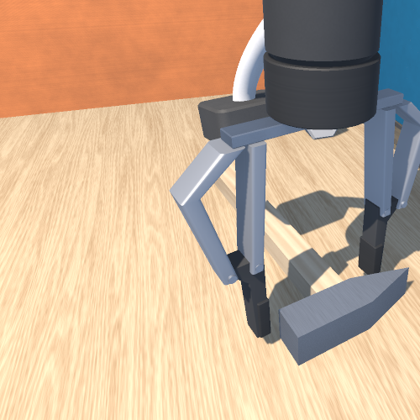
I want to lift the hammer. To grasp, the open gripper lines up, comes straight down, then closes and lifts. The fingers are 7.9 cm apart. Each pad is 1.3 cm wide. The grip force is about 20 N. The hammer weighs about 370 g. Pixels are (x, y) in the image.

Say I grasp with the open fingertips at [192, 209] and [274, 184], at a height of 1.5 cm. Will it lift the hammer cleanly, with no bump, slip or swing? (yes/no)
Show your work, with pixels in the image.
Way in: clear.
The fingers overlap it by 0.3 cm from their tips.
Width at the pads: 2.1 cm
Once gripped, the pads press on it head-on.
Weight: about 370 g
Center of mass: [327, 296], 14.3 cm horizontally from the middle of where it's gripped
That's more twist than the pads can resist.
Answer: no
